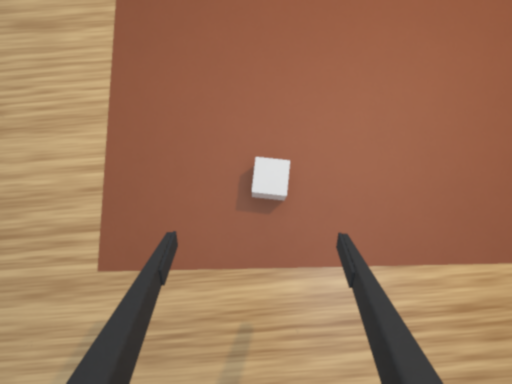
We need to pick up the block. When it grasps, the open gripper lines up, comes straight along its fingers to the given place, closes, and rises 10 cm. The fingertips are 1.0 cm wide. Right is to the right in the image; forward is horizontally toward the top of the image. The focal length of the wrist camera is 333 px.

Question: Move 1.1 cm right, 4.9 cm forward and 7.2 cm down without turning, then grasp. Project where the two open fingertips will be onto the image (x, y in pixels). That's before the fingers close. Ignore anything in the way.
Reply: (216, 179) and (326, 180)

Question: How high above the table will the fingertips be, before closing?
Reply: 1.0 cm

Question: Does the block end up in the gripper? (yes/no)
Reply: yes

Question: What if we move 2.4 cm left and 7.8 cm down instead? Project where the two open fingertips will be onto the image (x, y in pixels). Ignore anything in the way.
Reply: (169, 243) and (280, 244)

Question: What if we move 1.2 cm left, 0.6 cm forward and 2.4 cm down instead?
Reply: (167, 229) and (307, 231)
